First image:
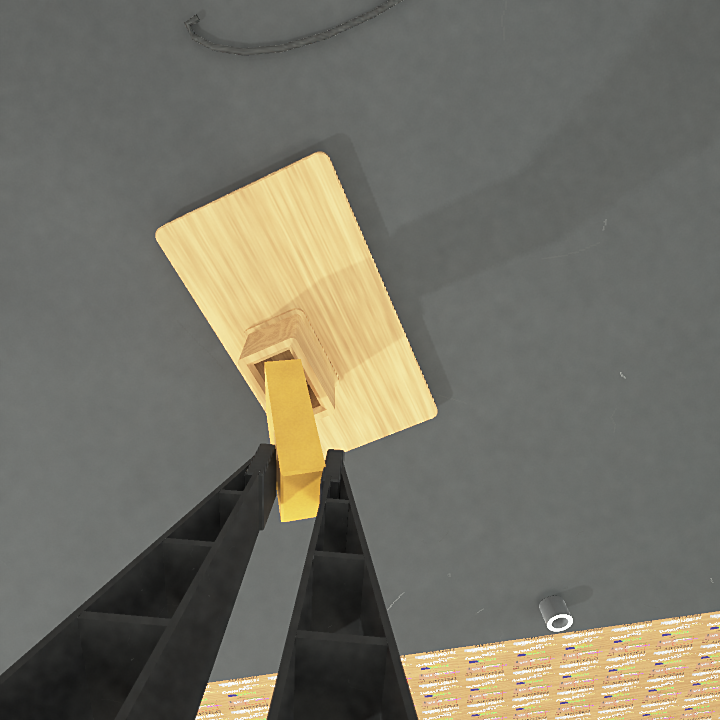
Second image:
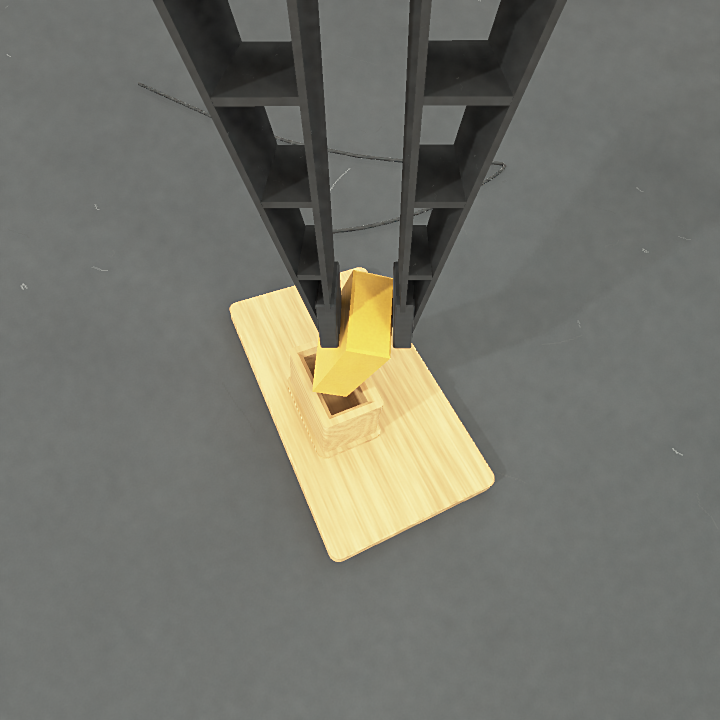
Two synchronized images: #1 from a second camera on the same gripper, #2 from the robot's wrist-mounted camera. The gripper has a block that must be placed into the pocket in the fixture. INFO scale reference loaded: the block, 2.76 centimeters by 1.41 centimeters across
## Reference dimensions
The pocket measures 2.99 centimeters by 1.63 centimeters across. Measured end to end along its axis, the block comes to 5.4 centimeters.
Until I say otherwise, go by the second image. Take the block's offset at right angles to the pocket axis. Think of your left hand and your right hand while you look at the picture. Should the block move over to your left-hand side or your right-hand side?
It should move over to the right-hand side.

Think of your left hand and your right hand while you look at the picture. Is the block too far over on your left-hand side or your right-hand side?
It's too far over on the left-hand side.

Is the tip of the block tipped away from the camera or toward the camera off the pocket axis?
Away

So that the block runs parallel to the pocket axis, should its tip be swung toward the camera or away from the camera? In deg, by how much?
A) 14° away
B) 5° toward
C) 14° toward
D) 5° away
C

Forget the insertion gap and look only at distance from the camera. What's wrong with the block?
Too far from the camera.

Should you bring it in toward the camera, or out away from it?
In toward the camera

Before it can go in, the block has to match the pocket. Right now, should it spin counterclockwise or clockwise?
counterclockwise

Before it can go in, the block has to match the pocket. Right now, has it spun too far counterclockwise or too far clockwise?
clockwise
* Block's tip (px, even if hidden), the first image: [282, 384]
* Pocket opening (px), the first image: [287, 387]
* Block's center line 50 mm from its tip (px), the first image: [301, 487]
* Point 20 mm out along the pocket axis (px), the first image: [283, 414]
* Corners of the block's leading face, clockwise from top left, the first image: [266, 362], [298, 359], [297, 405], [267, 408]
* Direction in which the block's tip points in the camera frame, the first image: [-0.25, -0.64, 0.73]
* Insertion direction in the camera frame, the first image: [-0.06, -0.44, 0.89]
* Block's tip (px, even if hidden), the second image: [332, 362]
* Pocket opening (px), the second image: [335, 376]
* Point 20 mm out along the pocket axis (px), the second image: [337, 349]
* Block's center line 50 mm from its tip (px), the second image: [368, 316]
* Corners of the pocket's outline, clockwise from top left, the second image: [303, 354], [338, 343], [368, 399], [331, 413]
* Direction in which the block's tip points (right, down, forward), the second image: [-0.30, 0.30, 0.91]
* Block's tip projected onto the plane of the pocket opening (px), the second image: [331, 368]
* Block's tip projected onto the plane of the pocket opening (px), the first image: [283, 379]

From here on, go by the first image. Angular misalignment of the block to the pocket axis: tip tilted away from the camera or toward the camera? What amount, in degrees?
Toward, 12°

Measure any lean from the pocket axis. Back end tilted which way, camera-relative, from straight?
Away from the camera.
